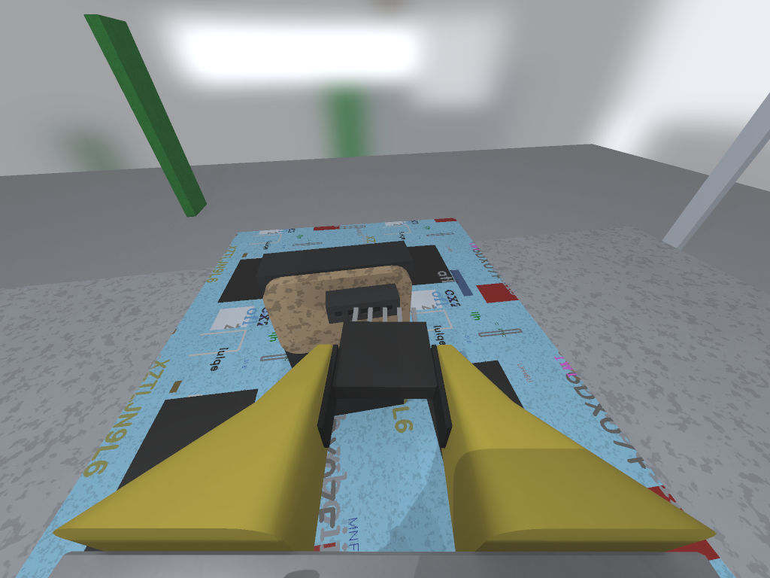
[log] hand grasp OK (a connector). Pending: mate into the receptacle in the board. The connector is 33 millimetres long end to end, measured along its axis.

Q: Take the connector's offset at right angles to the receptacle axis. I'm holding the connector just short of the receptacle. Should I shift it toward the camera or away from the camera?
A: I should shift it away from the camera.
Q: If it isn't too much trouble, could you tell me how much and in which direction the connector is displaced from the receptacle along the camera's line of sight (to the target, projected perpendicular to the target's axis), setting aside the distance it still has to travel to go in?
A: 8.7 mm toward the camera
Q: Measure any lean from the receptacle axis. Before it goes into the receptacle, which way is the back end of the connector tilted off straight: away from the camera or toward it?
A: The back end is tilted 2.9° toward the camera.
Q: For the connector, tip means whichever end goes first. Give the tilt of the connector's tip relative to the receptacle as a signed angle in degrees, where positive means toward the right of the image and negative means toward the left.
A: +9.4°
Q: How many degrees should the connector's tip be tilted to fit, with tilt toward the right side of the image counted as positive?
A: -9.4°
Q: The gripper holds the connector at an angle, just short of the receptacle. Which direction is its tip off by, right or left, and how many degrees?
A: Right, 9.4 degrees
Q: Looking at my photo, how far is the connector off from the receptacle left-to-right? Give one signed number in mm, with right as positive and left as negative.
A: +7.8 mm
